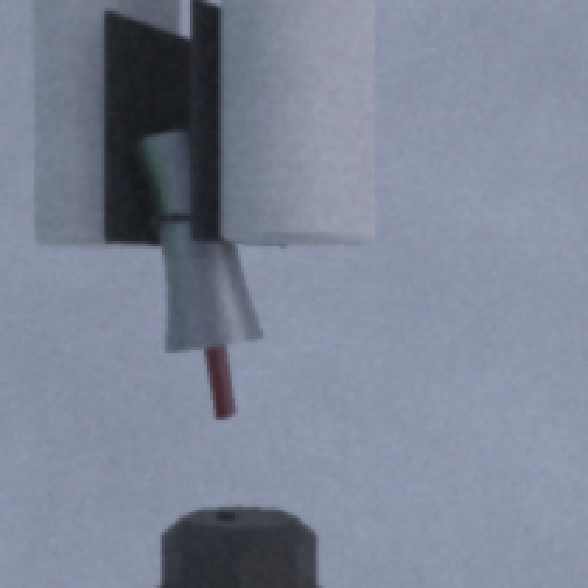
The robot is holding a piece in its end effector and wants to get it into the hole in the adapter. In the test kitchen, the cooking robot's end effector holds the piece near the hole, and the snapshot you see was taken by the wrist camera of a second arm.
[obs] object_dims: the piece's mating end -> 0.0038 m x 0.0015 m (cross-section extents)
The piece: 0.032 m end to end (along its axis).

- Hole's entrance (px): (225, 516)
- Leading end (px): (226, 417)
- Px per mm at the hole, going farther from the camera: 1.7
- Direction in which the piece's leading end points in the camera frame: [0.15, 0.99, 0.04]
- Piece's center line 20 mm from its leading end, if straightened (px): (226, 241)
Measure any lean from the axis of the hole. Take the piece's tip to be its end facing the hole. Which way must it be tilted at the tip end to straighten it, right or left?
left
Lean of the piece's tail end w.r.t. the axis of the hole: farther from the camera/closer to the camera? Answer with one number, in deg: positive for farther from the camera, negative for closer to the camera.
0
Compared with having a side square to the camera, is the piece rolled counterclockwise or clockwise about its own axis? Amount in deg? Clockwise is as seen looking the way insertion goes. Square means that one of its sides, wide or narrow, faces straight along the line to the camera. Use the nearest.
Hard to tell from this view: probably between 22 deg clockwise and 17 deg counterclockwise. I'd look again from closer, or from another side.
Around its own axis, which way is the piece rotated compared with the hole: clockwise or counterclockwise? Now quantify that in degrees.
Hard to tell from this view: probably between 47 deg clockwise and 7 deg clockwise. A closer look or another angle would help.
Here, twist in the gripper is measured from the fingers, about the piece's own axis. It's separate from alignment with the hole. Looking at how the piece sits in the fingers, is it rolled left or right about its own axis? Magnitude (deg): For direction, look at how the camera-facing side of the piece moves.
Hard to tell from this view: probably between 1 deg left and 38 deg right. I'd look again from closer, or from another side.
